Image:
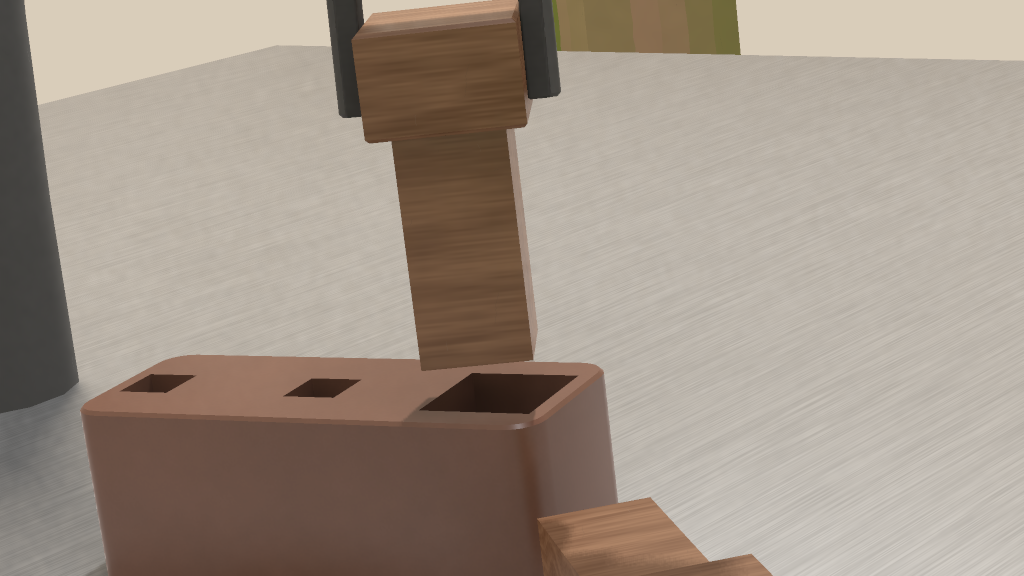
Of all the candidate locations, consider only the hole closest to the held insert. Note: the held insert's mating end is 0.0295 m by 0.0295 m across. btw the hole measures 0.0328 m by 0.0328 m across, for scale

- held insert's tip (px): (480, 349)
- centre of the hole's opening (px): (499, 392)
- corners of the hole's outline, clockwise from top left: (418, 410), (471, 373), (578, 375), (529, 413)
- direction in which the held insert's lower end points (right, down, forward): [0.12, 0.96, 0.25]
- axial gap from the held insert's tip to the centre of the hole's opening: 1.42 cm
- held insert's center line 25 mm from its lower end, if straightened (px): (469, 259)
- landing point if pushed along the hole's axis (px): (487, 400)
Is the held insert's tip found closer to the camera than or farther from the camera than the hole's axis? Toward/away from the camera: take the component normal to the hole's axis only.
closer
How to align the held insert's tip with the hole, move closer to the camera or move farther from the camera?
farther
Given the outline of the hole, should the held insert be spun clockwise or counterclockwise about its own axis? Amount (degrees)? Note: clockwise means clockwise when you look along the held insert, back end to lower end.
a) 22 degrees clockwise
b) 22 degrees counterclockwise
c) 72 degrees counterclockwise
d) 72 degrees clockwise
a
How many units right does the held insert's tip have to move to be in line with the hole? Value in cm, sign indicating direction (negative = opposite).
+0.36
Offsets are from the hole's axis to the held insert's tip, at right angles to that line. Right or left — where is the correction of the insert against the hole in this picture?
Right
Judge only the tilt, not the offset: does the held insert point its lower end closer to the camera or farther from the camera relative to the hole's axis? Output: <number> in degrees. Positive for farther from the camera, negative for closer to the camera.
0
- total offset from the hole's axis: 0.67 cm
